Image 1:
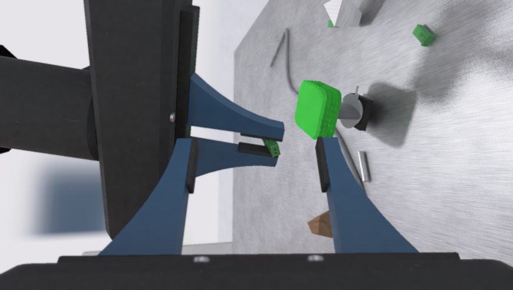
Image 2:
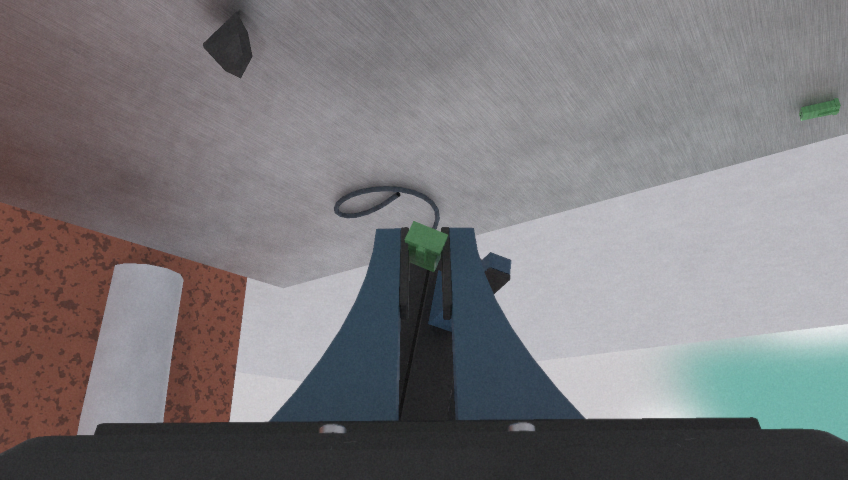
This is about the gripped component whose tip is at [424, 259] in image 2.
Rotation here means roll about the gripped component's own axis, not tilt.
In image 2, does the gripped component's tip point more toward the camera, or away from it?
Away

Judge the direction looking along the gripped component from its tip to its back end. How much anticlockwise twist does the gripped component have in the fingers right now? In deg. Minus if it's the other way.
24
